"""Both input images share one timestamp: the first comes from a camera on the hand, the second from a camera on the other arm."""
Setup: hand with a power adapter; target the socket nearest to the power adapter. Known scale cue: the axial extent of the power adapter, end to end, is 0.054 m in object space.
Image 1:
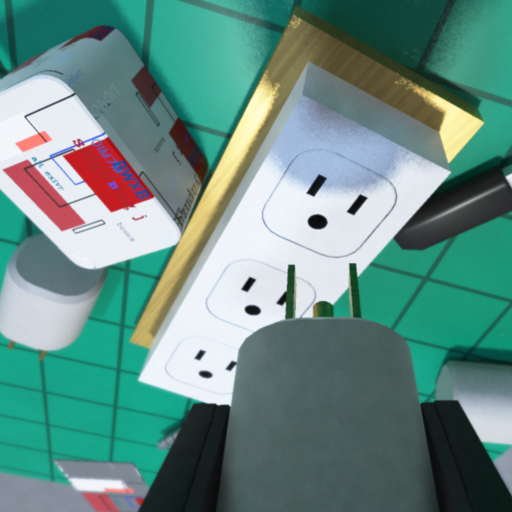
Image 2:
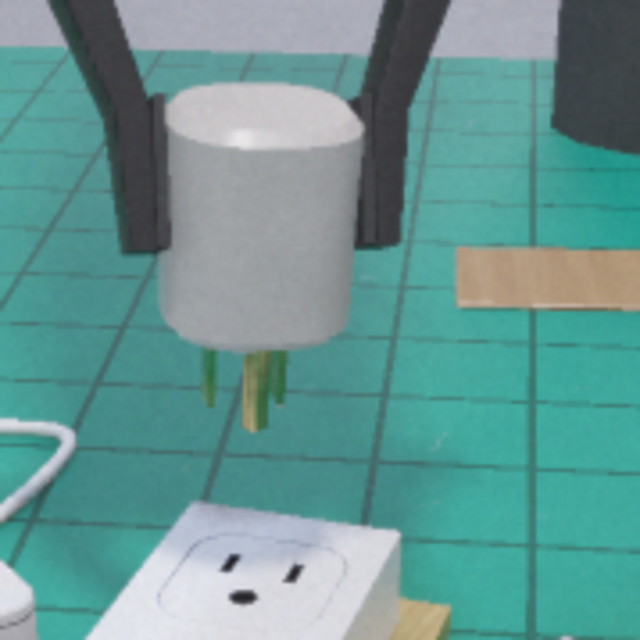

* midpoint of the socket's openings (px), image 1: (327, 208)
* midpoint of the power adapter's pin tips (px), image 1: (322, 288)
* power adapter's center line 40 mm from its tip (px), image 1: (326, 486)
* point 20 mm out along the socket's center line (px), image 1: (324, 259)
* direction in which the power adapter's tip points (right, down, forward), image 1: [0.00, -0.63, 0.78]
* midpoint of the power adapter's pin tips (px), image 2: (247, 412)
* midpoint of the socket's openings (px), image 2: (253, 581)
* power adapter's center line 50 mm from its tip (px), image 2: (262, 133)
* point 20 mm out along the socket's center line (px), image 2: (252, 486)
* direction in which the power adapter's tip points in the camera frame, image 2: [-0.06, 0.83, 0.56]
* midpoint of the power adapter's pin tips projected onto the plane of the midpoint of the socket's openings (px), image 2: (250, 572)
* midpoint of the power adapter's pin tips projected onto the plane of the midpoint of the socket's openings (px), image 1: (328, 197)
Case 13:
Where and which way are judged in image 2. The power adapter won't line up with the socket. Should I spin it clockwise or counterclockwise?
Spin it 30° clockwise.
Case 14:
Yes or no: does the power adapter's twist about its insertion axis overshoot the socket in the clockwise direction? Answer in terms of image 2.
No
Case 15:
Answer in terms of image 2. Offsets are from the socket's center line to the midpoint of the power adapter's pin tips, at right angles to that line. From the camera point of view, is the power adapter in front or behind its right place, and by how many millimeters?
Behind, 3.6 mm
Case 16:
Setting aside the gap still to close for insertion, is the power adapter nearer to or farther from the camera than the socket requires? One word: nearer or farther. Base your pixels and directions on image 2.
farther
